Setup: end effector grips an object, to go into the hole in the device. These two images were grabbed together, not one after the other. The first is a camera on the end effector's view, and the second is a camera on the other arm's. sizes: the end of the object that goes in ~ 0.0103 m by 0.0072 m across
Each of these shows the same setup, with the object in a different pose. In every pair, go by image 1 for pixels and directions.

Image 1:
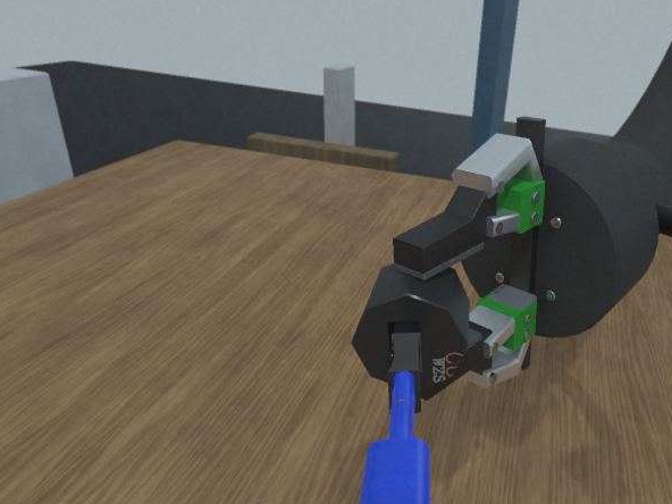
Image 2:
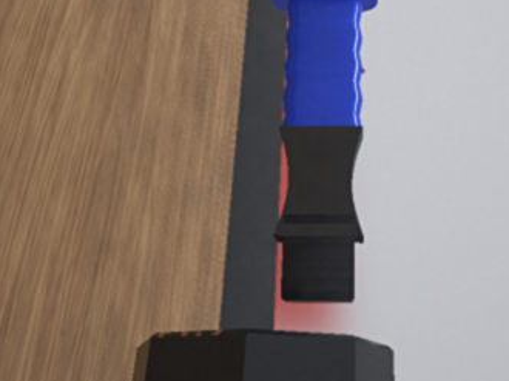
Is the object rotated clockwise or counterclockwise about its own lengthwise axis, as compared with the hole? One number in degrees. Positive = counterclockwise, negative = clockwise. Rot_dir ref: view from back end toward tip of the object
0
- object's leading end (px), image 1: [408, 335]
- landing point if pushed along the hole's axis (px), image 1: [410, 324]

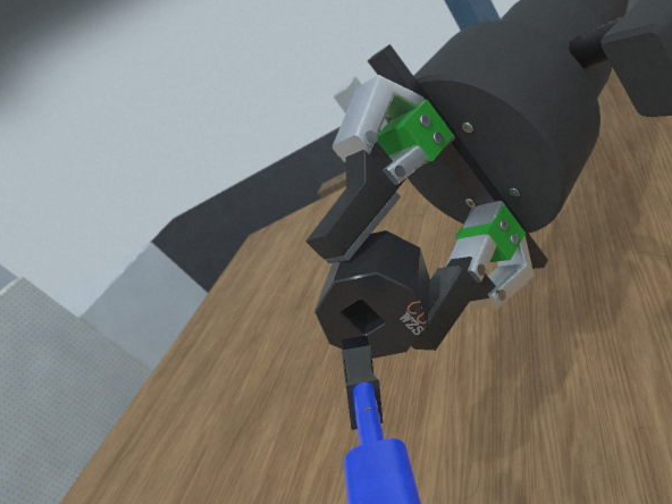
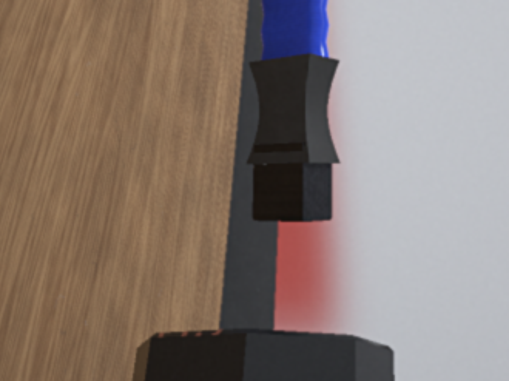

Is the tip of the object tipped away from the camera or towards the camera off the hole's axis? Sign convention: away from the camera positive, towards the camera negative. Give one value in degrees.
13

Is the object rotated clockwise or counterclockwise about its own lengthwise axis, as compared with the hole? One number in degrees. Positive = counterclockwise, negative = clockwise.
-35
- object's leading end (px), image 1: [355, 352]
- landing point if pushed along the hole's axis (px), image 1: [364, 314]

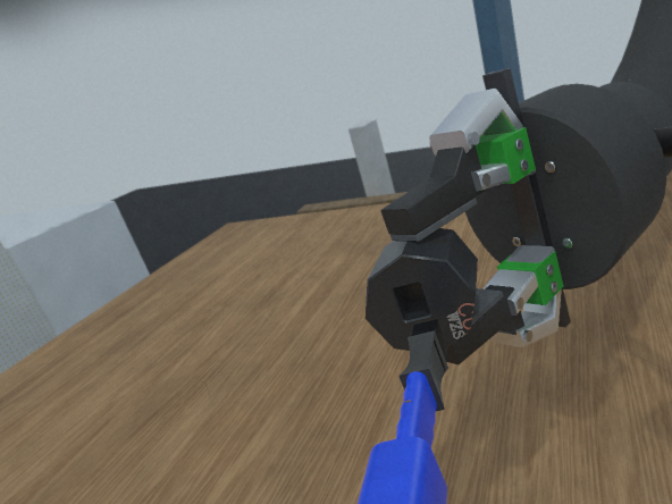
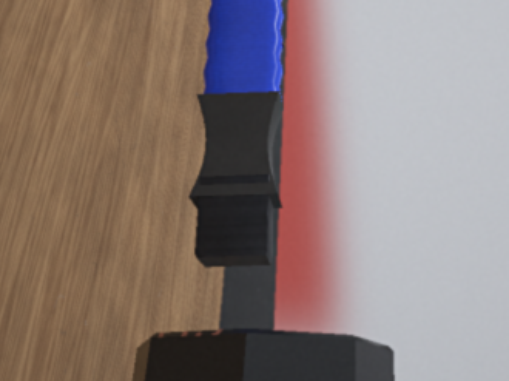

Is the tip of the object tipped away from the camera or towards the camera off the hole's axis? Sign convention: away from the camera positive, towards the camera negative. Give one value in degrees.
-2

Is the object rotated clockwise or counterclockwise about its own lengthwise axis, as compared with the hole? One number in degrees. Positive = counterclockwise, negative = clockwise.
0
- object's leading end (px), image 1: [431, 335]
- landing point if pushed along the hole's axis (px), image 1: [434, 317]

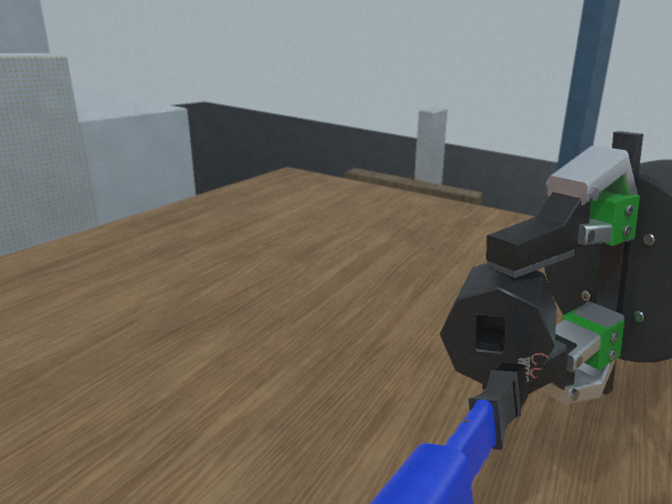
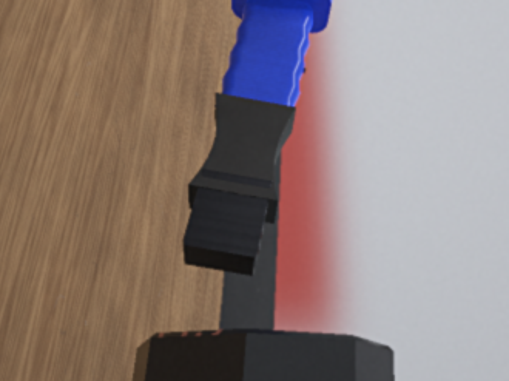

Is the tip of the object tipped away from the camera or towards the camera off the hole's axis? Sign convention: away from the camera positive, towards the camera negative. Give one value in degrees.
4

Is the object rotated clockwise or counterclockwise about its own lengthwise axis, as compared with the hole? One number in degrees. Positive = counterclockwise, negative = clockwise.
9
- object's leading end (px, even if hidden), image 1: [515, 379]
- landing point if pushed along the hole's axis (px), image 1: [518, 361]

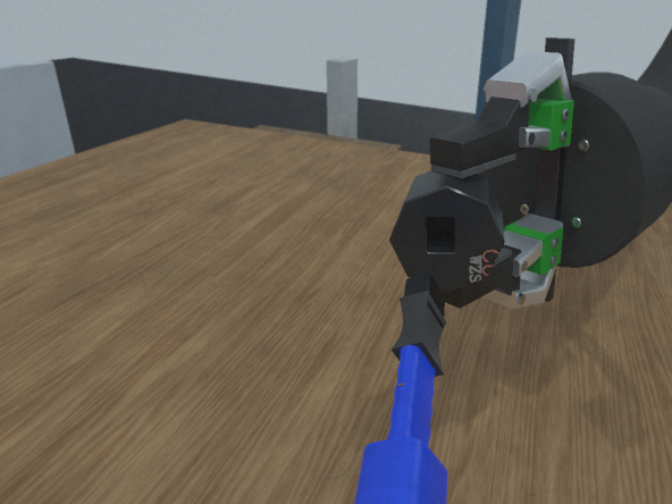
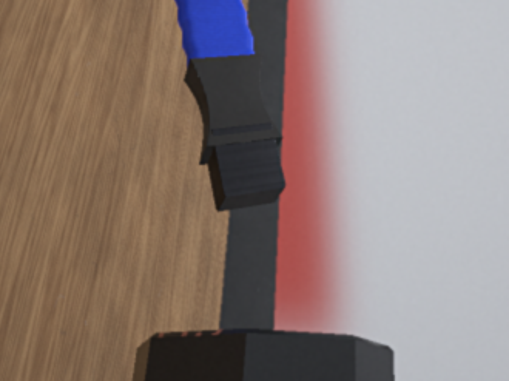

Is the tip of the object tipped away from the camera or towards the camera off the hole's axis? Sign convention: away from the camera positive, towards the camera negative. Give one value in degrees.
-16

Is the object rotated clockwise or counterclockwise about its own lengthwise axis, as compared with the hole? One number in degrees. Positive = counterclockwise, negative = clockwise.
21
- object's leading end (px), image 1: [426, 287]
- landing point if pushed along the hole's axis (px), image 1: [433, 253]
